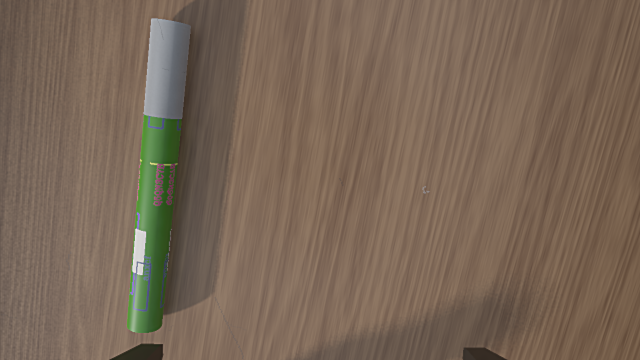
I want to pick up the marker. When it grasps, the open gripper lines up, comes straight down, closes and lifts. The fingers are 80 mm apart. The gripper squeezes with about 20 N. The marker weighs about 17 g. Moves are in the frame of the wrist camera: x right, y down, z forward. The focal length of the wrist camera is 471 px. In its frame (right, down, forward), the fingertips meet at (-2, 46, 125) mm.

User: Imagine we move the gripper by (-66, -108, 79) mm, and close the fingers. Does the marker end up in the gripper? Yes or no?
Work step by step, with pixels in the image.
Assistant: Open fingertips: (71, 35) and (256, 39)
Their height above the table: 5 mm
Way in: clear.
The fingers overlap it by 11 mm from their tips.
Width at the pads: 16 mm
Once gripped, the pads press on it about 5° from head-on.
Weight: about 17 g
Center of mass: (157, 181), 64 mm horizontally from the middle of where it's gripped
The pads can hold that.
Answer: Yes

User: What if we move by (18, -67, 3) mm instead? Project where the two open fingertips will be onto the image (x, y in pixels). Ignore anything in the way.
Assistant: (233, 101) and (525, 105)

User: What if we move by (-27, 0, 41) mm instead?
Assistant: (126, 307) and (352, 310)

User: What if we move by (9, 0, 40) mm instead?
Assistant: (225, 308) and (453, 311)
